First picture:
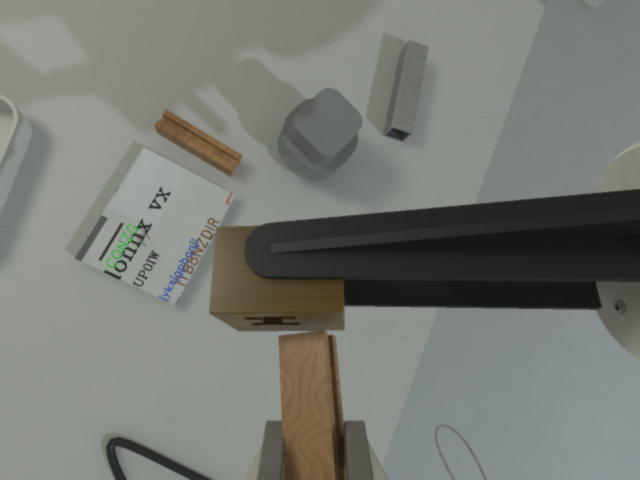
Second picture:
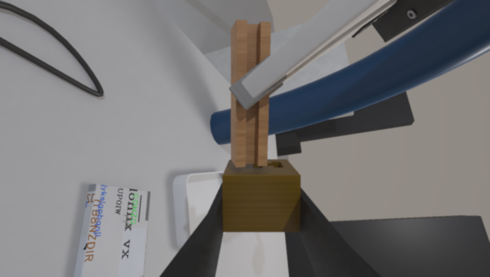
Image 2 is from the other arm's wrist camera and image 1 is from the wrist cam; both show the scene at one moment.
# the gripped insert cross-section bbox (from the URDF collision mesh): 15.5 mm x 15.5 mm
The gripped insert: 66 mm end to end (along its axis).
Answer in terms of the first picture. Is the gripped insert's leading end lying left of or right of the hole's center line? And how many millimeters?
right, 11.8 mm
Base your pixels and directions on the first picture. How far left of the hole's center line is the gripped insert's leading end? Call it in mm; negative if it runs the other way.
-11.8
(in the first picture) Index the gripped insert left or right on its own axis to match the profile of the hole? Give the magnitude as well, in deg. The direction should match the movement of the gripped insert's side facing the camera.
right, 13 degrees
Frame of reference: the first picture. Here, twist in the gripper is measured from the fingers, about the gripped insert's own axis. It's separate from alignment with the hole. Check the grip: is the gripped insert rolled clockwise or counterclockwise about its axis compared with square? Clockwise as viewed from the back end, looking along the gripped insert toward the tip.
counterclockwise
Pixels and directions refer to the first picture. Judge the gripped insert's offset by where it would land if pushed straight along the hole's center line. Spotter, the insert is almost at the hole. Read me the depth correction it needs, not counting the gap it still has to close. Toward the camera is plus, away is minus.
+9.2 mm
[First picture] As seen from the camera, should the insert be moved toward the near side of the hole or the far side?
near
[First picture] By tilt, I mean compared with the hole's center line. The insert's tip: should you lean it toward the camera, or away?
toward
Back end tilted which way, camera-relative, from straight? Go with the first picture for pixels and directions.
Toward the camera.
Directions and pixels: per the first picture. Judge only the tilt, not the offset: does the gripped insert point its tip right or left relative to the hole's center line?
left
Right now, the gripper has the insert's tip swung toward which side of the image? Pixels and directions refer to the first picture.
Left
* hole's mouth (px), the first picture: (272, 321)
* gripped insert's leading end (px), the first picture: (308, 336)
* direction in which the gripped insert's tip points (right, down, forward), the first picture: [-0.07, -0.93, 0.36]
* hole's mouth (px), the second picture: (267, 164)
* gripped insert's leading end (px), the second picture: (248, 162)
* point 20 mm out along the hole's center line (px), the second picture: (267, 128)
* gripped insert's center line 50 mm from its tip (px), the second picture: (249, 60)
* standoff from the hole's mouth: 3.4 mm
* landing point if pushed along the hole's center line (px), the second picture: (248, 168)
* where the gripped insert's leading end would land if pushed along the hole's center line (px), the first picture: (308, 325)
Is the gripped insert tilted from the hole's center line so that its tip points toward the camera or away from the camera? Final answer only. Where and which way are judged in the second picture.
away
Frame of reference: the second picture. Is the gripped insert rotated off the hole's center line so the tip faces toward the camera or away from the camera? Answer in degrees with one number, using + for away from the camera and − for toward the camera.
4
